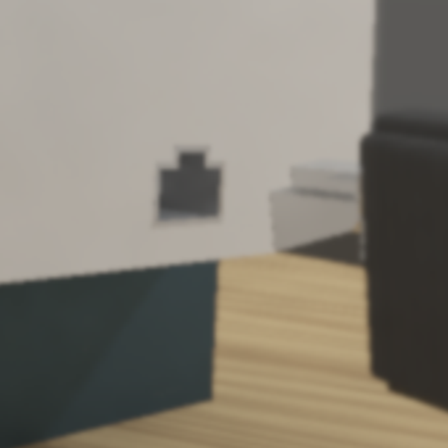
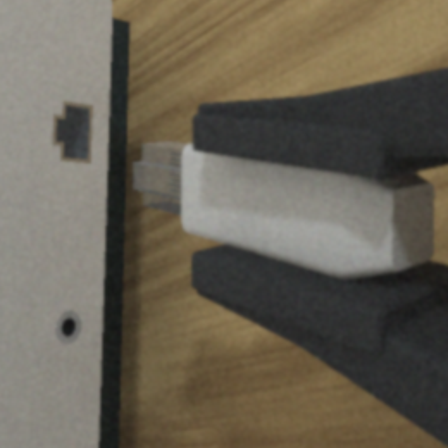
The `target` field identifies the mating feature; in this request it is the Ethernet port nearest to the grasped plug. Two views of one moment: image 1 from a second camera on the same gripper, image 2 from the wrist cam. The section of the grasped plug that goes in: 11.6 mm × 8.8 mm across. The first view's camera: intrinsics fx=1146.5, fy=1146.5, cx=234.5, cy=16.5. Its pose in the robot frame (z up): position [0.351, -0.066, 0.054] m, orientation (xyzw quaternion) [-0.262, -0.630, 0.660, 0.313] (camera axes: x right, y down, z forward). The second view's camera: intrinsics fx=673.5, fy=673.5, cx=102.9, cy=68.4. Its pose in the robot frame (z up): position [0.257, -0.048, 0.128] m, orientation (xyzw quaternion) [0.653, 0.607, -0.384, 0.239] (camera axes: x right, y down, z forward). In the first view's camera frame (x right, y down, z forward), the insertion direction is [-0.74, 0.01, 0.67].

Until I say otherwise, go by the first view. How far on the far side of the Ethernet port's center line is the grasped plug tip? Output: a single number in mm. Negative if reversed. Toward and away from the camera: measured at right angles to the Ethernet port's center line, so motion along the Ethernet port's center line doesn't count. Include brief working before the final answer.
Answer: The first view: tip at (309, 211), Ethernet port at (190, 193)
The second view: tip at (155, 172), Ethernet port at (76, 132)
Let g be the gap along the axis, d the offset away from the first view's camera, and s the offset downward in the first view
s ≈ 0.3 mm
In the first view it looks 13.4 mm out along the axis: 0.72 g + 0.69 d = 13.4
In the second view it looks 9.5 mm across the axis (down is positive): -0.95 d + 0.32 s = 9.5
Solving: g = 28.1 mm, d = -9.9 mm
Final answer: -9.9

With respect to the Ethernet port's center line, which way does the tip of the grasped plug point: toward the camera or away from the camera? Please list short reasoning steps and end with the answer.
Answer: If it were straight, the grasped plug would be seen about 52° from end-on
It's seen about 43° from end-on
Its back end leans 52 - 43 = 9° toward the camera, so its tip points away from the camera
Final answer: away

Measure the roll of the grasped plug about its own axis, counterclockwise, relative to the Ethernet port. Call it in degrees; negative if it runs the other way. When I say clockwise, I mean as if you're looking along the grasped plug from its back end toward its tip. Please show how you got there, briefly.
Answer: Across its tip, its midline runs from (305, 172) to (312, 250)
Matched to the Ethernet port, that would run from (310, 171) to (307, 251)
So it's rolled about 9° counterclockwise
Final answer: 9
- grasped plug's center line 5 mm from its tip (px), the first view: (340, 215)
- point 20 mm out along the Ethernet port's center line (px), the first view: (307, 208)
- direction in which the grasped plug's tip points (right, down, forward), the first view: [-0.63, 0.04, 0.78]
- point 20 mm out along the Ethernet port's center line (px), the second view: (133, 125)
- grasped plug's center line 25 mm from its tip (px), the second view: (255, 193)
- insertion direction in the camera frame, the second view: [-0.61, 0.15, 0.78]
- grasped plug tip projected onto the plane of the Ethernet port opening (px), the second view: (71, 176)
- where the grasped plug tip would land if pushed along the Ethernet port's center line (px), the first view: (136, 188)

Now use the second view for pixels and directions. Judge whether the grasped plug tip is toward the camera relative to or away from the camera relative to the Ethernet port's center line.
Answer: toward

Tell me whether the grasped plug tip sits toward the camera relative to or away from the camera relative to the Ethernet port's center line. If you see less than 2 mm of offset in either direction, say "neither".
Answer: toward
